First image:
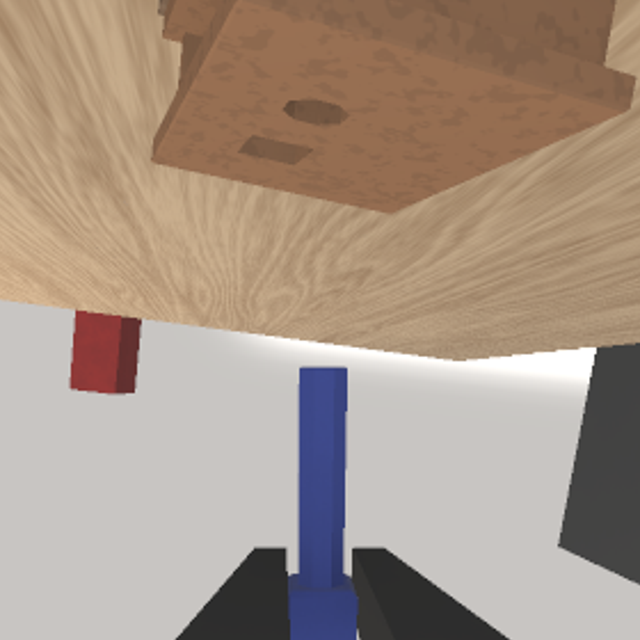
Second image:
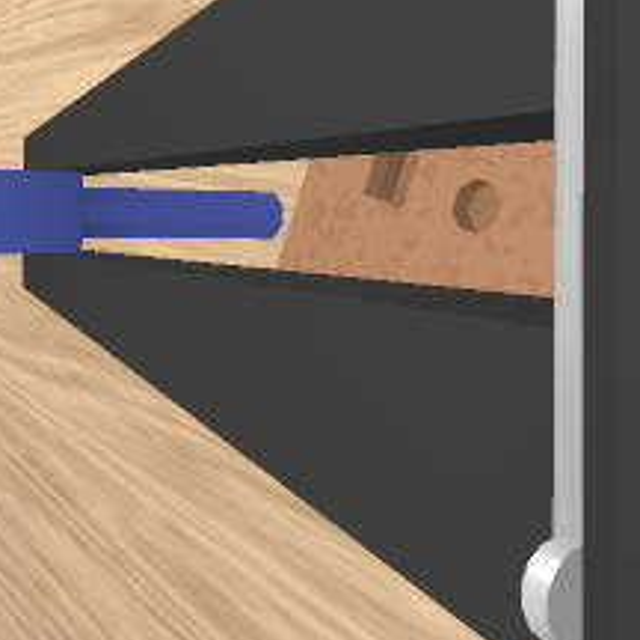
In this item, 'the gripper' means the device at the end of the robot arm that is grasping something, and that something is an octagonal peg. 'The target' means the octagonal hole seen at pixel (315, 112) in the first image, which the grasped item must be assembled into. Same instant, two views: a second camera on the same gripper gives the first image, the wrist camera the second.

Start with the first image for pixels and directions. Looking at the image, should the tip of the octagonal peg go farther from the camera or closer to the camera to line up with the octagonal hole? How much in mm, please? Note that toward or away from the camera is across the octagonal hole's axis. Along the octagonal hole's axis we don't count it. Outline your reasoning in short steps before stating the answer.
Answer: The first image: leading end at (323, 366), octagonal hole at (315, 112)
The second image: leading end at (269, 215), octagonal hole at (476, 206)
Let g be the gap along the axis, d the offset away from the first image's camera, and s the offset to the right in the first image
s ≈ 6.1 mm
In the first image it looks 36.7 mm out along the axis: 0.95 g + 0.33 d - 0.01 s = 36.7
In the second image it looks 30.1 mm out along the axis: 0.63 g + 0.76 d - 0.15 s = 30.1
Solving: g = 34.4 mm, d = 12.3 mm
Answer: 12.3 mm closer

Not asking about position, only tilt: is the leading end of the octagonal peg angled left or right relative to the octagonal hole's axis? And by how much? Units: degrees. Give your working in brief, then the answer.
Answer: Leading end at (323, 366)
30 mm back along its center line: (320, 541)
If it were straight, that would be at (299, 542)
The difference has a component of 21.0 px right
At about 5.73 px/mm, that's 21.0 / 5.73 = 3.7 mm
Its back end leans asin(3.7 / 30) = 7° that way, so its leading end points left
Answer: 7° left

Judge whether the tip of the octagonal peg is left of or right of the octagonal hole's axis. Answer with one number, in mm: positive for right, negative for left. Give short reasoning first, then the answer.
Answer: Leading end at (323, 366), octagonal hole at (315, 112)
Gap along the axis ≈ 34.8 mm
Pushed straight in, it lands at (352, 145)
Its miss has a component of 40.2 px right
Scale that way ≈ 6.62 px/mm
Offset = 40.2 / 6.62 = 6.1 mm
Answer: 6.1

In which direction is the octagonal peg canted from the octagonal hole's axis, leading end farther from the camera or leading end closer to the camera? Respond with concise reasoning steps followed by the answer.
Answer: Leading end at (323, 366)
30 mm back along its center line: (320, 541)
If it were straight, that would be at (299, 542)
The difference has a component of 1.7 px farther from the camera
At about 1.09 px/mm, that's 1.7 / 1.09 = 1.6 mm
Its back end leans asin(1.6 / 30) = 3° that way, so its leading end points closer to the camera
Answer: closer
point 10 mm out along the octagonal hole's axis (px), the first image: (306, 186)
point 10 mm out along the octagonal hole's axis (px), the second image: (435, 197)
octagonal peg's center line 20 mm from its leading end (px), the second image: (166, 213)
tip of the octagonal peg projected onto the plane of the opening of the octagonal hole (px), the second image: (417, 240)
